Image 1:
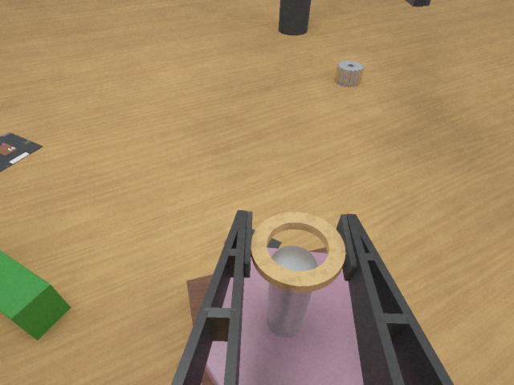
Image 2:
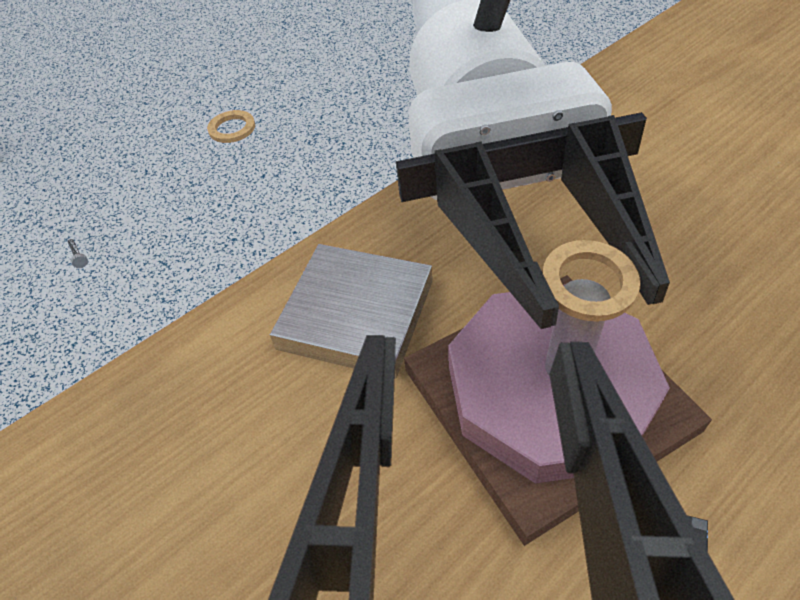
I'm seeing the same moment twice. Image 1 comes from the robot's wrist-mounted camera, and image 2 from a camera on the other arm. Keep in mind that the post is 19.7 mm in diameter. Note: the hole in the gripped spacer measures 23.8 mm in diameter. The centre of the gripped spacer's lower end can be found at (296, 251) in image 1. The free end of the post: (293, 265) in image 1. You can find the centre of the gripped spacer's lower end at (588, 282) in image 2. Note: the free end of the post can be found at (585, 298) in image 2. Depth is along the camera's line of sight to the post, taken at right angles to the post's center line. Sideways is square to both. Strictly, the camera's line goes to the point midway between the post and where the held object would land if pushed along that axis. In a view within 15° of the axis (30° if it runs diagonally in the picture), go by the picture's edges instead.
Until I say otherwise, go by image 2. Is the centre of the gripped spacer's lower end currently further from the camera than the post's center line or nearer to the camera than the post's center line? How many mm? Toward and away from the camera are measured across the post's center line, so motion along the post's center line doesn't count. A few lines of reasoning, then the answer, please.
Image 2: bottom at (588, 282), post at (585, 298)
Image 1: bottom at (296, 251), post at (293, 265)
Let g be the gap along the axis, d the offset away from image 2's camera, and s the offset to the right in image 2
s ≈ -0.3 mm
In image 2 it looks 6.0 mm out along the axis: 0.64 g + 0.77 d = 6.0
In image 1 it looks 5.2 mm out along the axis: 0.55 g - 0.78 d + 0.31 s = 5.2
Solving: g = 9.5 mm, d = -0.1 mm
Final answer: 0.1 mm nearer
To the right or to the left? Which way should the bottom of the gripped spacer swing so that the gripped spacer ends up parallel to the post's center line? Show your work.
Bottom at (588, 282)
10 mm back along its center line: (594, 266)
If it were straight, that would be at (593, 265)
The difference has a component of 1.4 px to the right
At about 2.8 px/mm, that's 1.4 / 2.8 = 0.5 mm
Its back end leans asin(0.5 / 10) = 3° that way, so its bottom points to the left
Final answer: right
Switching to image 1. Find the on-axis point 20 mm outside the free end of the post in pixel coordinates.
(298, 235)
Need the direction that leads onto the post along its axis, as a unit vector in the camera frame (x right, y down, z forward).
[-0.01, 0.71, 0.70]
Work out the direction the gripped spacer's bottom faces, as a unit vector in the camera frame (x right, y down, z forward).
[0.01, 0.75, 0.66]
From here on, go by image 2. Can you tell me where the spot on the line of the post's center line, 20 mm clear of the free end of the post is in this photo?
(594, 264)
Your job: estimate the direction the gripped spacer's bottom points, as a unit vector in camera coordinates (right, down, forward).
[0.04, 0.58, 0.81]
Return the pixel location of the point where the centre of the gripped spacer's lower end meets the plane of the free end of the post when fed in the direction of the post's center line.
(584, 298)
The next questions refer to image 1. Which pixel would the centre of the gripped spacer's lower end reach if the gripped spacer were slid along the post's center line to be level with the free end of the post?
(294, 265)
